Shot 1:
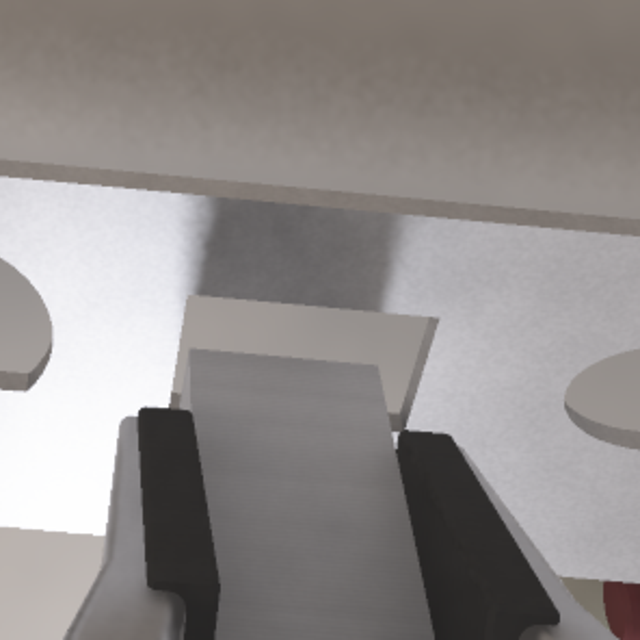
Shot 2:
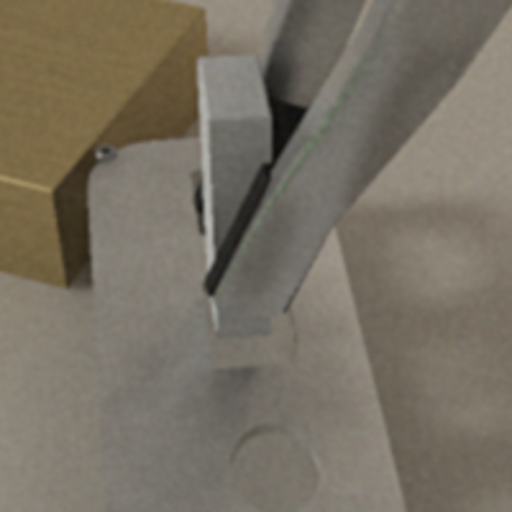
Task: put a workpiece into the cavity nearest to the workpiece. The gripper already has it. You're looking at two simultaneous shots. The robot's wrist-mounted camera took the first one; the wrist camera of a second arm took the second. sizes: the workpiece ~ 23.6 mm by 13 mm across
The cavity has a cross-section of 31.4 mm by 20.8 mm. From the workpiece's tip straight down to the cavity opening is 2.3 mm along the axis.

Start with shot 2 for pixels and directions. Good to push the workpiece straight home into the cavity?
Not yet. Move the workpiece 2.8 mm toward the viewer. Then push it straight in.
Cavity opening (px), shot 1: (299, 366)
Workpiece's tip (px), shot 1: (275, 390)
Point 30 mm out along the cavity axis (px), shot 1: (327, 579)
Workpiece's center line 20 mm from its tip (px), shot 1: (289, 526)
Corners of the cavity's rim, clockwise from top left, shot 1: (187, 294), (439, 317), (404, 432), (167, 411)
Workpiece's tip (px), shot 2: (239, 306)
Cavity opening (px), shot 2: (250, 320)
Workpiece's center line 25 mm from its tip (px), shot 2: (237, 224)
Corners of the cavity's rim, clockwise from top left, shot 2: (201, 281), (284, 274), (301, 361), (213, 369)
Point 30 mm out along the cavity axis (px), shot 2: (247, 222)
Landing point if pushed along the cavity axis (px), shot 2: (239, 313)
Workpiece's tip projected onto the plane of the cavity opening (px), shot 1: (273, 376)
